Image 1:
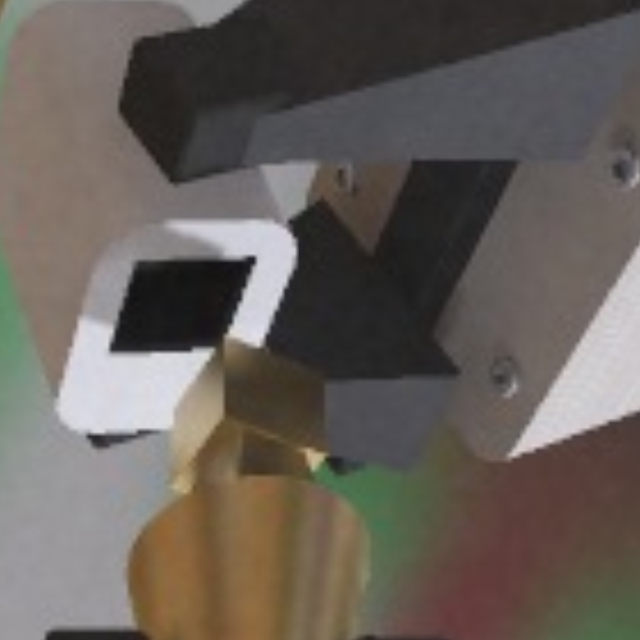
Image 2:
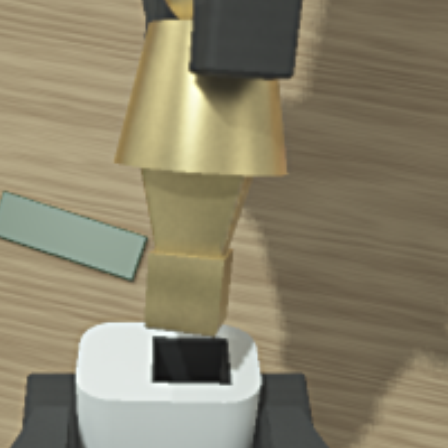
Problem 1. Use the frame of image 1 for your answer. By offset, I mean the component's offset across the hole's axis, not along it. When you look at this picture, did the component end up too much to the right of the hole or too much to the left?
right
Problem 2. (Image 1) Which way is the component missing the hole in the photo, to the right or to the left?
It's missing it to the right.
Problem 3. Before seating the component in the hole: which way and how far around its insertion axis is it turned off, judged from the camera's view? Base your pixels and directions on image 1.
clockwise 13°
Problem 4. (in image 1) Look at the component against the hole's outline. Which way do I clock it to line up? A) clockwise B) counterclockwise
B
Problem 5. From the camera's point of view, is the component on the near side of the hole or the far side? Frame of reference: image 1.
The far side.
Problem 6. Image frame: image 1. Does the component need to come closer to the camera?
Yes.
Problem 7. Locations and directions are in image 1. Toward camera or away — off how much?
3.5 mm away from the camera.
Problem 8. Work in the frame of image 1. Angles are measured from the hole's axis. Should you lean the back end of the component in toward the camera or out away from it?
away
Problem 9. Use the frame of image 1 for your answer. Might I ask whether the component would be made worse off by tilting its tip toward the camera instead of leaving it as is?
No
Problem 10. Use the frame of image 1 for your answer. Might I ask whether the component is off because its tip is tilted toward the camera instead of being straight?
No
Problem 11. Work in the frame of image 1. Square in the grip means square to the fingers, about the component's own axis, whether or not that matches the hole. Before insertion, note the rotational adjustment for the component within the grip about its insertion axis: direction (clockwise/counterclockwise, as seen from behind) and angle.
Counterclockwise, 26°
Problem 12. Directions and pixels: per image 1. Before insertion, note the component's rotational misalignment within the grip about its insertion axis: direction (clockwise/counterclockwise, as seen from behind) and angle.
Clockwise, 26°
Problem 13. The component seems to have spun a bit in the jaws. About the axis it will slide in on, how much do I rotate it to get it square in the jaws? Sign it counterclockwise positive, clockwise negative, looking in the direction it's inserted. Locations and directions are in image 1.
26°
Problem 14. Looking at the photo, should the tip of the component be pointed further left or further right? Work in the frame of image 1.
It should be pointed further left.
